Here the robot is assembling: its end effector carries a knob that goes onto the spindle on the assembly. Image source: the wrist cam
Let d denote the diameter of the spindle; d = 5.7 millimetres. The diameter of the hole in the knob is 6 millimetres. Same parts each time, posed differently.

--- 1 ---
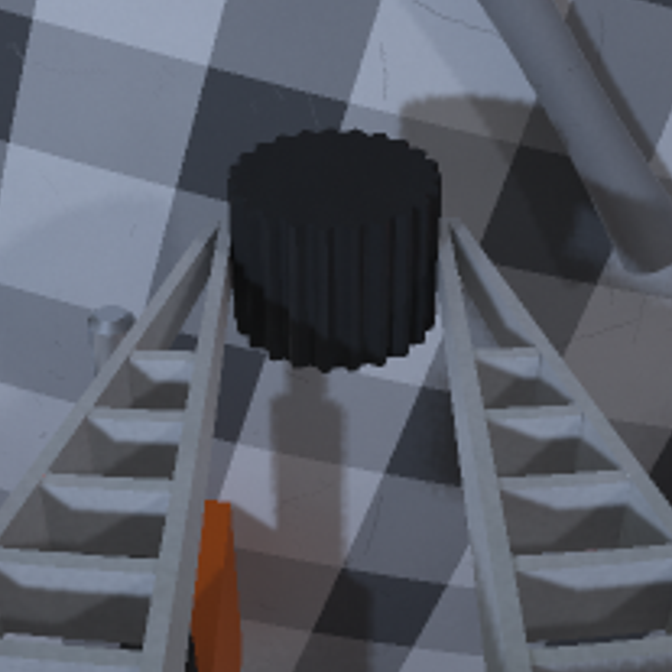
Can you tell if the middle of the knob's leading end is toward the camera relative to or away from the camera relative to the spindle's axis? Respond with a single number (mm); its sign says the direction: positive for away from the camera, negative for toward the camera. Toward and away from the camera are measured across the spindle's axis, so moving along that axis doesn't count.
-3.5
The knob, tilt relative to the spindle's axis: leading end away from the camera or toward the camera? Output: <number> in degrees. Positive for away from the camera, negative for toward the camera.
0
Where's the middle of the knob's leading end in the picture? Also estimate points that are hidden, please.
(335, 311)
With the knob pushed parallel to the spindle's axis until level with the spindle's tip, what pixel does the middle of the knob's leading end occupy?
(335, 319)
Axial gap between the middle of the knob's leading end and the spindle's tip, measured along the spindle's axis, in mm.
1.1 mm

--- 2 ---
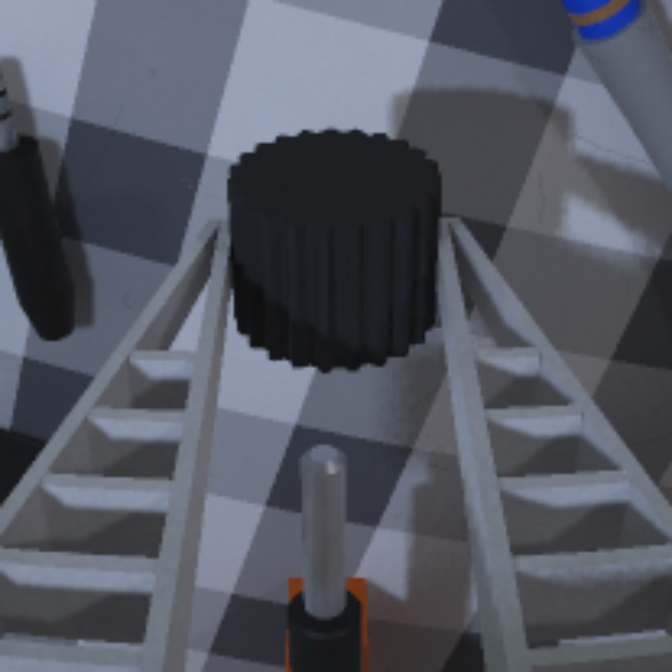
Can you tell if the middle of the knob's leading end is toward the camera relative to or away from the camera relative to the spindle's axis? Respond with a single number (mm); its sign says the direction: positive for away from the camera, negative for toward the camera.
-0.9
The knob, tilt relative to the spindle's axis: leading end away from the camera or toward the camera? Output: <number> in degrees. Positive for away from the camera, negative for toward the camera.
0
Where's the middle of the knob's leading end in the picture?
(335, 311)
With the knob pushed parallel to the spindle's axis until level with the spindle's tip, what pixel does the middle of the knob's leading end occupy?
(335, 458)
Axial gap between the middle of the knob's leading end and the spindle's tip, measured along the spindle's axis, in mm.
22.9 mm

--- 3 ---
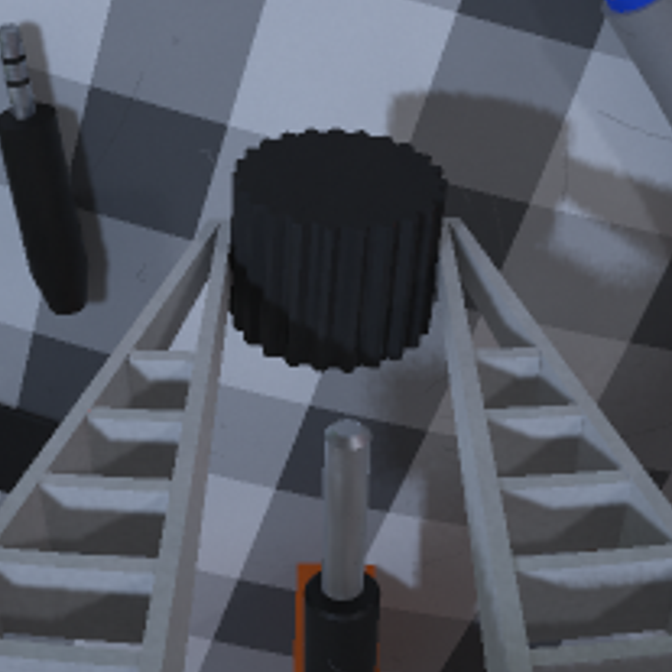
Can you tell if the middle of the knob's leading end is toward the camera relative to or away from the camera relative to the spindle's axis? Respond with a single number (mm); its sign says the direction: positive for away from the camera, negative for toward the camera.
-0.3
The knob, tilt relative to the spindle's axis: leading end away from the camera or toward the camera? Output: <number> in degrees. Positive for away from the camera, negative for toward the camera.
0
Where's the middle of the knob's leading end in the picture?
(330, 311)
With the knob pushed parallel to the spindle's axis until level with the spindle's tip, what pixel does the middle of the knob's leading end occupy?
(328, 429)
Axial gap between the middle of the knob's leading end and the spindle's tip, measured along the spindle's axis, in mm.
18.0 mm

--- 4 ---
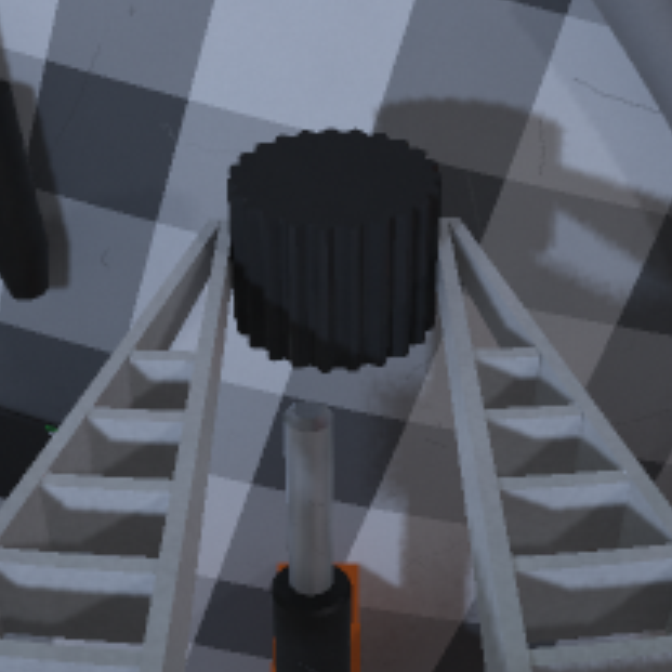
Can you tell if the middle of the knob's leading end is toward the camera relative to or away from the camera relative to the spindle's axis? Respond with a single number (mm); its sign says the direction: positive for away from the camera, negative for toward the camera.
4.3
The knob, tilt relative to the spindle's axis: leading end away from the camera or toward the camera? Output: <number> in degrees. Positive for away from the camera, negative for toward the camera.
1
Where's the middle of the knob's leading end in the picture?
(335, 311)
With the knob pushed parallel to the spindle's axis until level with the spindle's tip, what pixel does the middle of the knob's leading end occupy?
(335, 386)
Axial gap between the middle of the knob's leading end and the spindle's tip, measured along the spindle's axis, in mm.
11.1 mm

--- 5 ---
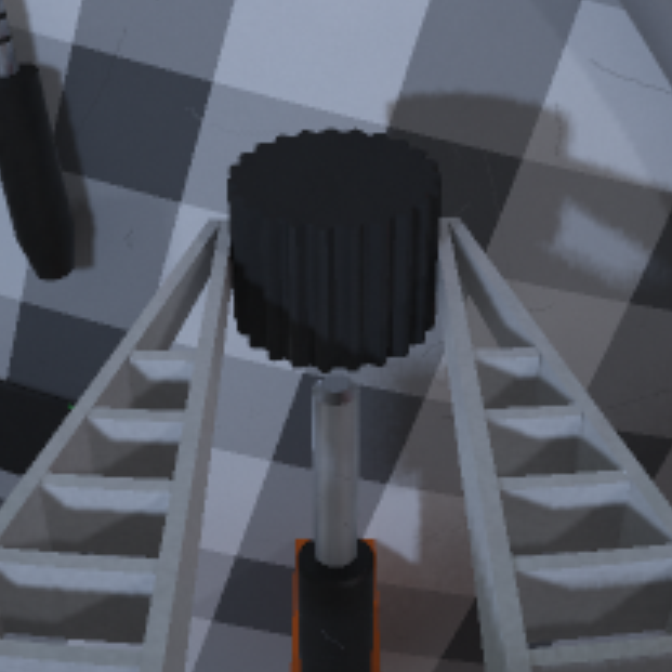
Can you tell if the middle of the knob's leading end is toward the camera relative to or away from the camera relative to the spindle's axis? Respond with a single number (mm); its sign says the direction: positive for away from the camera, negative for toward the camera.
0.0
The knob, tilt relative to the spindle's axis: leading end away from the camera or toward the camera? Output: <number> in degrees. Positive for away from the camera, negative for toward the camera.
0
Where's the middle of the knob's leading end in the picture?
(335, 311)
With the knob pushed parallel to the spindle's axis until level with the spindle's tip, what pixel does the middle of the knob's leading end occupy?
(335, 383)
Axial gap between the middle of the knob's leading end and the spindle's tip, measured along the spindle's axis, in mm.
10.6 mm

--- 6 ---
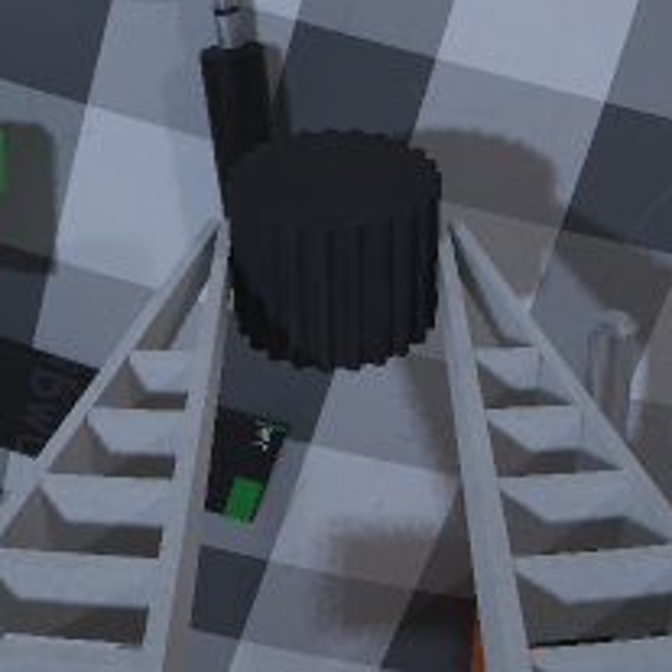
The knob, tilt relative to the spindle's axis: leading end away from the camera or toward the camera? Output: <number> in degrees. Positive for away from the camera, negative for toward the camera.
8
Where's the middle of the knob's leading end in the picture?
(336, 311)
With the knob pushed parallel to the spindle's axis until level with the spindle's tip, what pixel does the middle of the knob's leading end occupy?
(336, 325)
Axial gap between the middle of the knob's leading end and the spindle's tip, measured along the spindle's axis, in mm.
1.8 mm

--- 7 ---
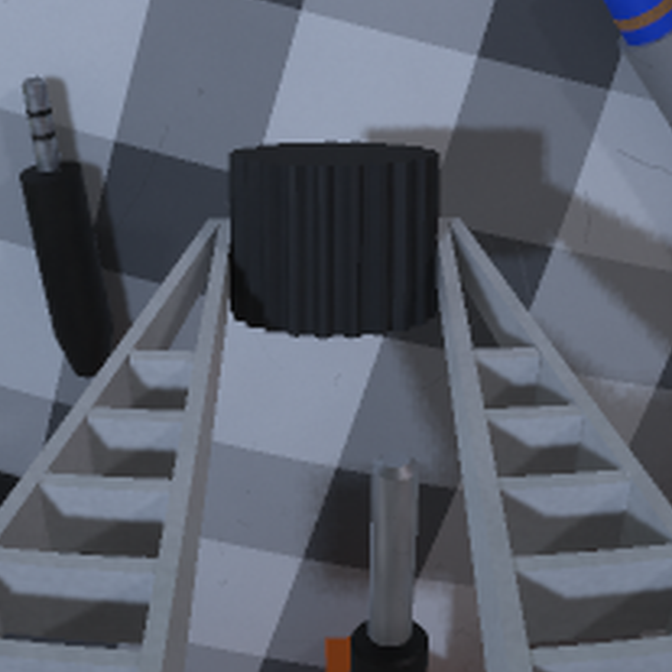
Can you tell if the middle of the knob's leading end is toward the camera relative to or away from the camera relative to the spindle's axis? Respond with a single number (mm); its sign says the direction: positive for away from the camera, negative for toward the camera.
-1.7
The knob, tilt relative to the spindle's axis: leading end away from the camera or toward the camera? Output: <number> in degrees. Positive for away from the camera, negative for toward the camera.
-14
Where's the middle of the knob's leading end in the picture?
(334, 310)
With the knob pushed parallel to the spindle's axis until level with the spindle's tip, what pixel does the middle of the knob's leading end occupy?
(334, 467)
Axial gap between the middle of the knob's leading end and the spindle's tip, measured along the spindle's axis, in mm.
21.8 mm

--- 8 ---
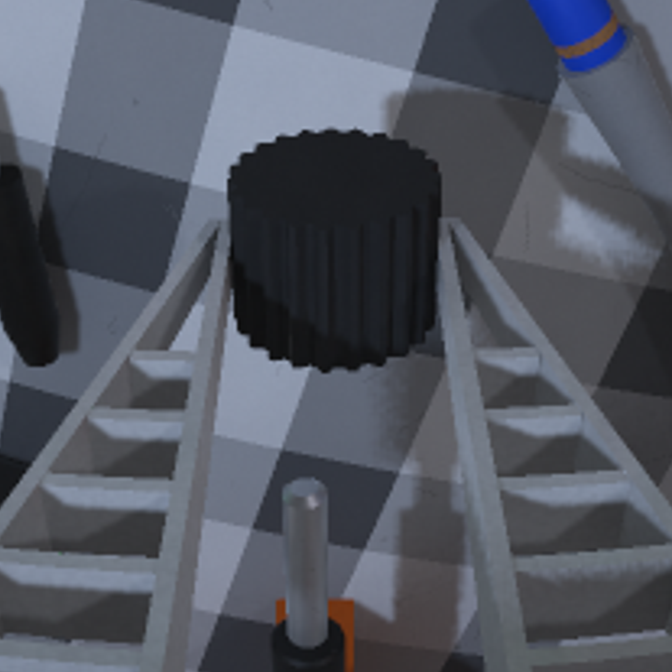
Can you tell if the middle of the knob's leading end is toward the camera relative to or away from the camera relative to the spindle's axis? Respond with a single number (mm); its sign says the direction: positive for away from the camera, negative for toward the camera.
1.5
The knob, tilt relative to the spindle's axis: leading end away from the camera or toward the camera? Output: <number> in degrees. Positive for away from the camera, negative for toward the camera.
0
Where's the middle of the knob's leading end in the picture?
(335, 311)
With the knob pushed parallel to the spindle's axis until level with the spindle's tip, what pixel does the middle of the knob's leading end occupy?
(335, 479)
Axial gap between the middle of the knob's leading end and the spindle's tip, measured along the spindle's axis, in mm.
26.6 mm
